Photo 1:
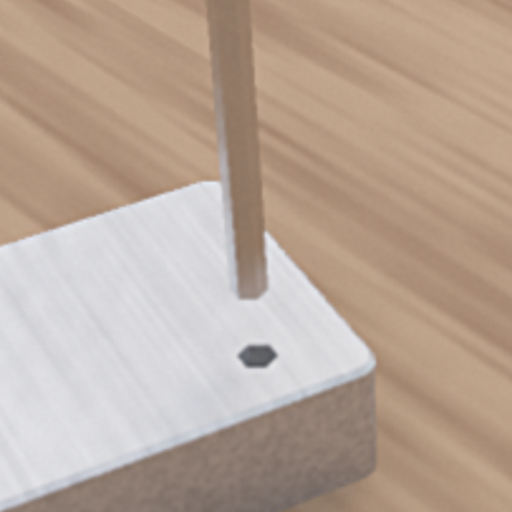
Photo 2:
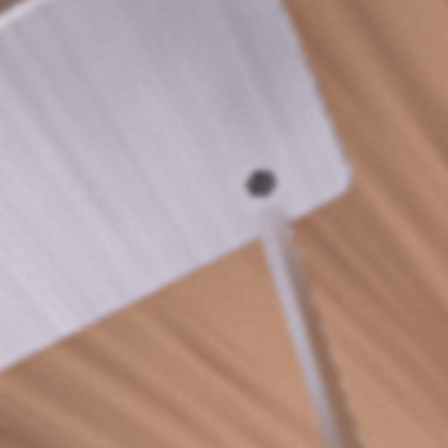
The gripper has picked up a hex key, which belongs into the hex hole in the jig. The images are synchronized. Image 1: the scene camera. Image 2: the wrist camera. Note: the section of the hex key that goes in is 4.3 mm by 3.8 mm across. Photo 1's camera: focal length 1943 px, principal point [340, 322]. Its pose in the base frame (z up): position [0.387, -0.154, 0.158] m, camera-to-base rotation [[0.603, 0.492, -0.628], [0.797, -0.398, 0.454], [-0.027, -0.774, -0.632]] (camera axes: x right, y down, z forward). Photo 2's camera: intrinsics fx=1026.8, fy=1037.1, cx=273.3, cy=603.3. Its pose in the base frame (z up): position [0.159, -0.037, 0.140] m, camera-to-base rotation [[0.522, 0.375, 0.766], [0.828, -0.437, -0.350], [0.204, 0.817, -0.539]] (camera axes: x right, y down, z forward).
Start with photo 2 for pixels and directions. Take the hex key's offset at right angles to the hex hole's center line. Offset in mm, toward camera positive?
1.2 mm

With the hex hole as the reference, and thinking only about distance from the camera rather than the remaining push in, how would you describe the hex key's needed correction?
Further from the camera
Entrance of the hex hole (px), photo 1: [257, 355]
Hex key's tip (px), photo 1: [249, 290]
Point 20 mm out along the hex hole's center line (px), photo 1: [247, 212]
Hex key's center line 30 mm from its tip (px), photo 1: [231, 58]
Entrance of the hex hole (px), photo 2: [261, 183]
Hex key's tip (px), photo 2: [271, 215]
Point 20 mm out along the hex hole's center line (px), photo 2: [292, 279]
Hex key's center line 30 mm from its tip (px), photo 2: [322, 376]
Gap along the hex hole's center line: 8.5 mm
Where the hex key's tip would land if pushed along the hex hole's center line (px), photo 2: [258, 176]
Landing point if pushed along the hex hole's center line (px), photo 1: [253, 349]
